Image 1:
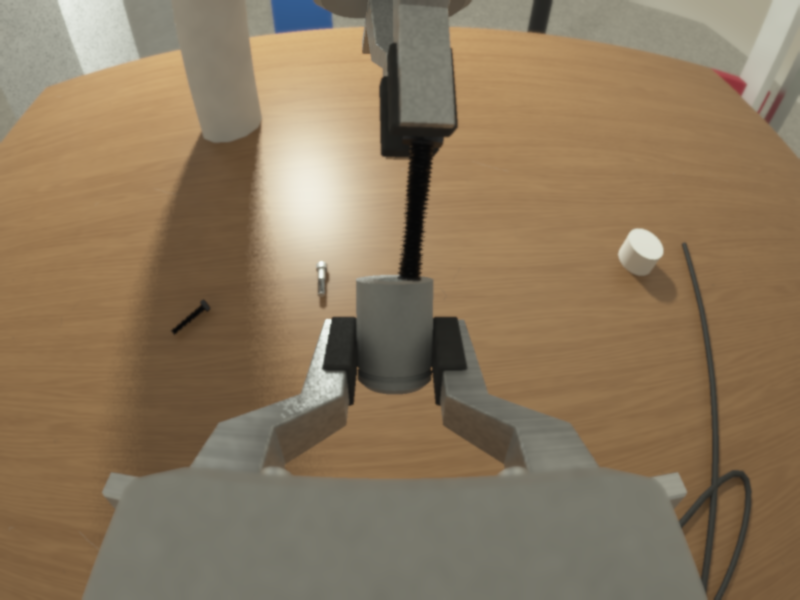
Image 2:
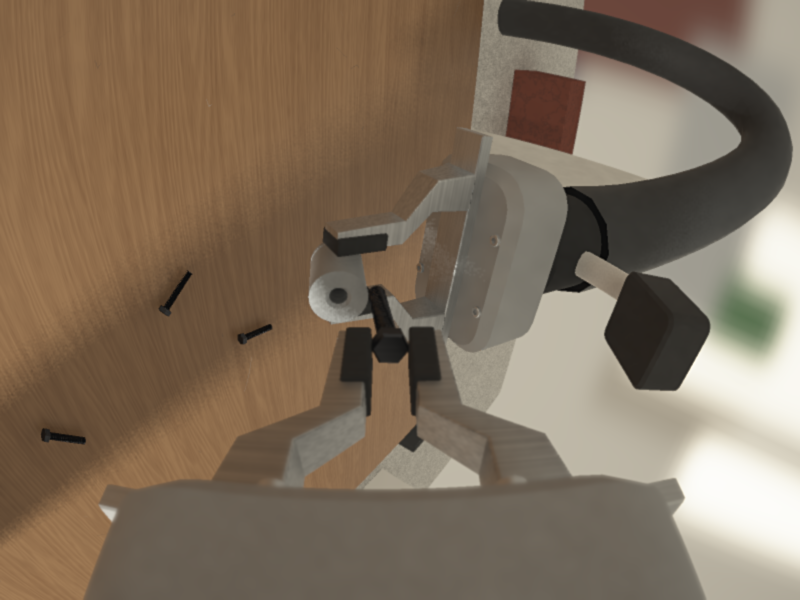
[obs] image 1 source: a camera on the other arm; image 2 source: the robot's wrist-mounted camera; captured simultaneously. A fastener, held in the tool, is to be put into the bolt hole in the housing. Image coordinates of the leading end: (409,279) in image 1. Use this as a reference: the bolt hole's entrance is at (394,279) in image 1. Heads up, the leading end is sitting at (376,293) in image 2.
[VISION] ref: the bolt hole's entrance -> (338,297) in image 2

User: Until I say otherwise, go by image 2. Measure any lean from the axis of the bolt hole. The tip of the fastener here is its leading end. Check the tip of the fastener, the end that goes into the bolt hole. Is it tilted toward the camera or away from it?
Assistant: Away from it

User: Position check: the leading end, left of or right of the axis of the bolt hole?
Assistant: Right

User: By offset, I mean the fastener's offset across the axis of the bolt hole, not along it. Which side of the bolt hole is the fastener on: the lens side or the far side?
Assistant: the lens side
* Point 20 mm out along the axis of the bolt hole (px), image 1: (394,203)
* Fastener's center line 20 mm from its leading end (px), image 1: (417,194)
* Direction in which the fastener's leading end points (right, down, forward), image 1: [-0.09, 0.98, 0.15]
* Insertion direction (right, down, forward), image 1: [0.00, 0.99, 0.16]
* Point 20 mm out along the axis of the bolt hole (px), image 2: (340,331)
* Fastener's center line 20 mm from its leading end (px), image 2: (383,321)
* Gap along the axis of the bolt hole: 1 mm
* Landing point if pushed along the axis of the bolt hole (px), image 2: (376,290)
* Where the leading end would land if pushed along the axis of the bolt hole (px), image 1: (409,285)

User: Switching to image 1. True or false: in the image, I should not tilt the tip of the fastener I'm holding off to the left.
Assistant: True

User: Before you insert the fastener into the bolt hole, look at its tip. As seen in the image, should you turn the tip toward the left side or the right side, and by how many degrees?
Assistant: The right side, 5 degrees
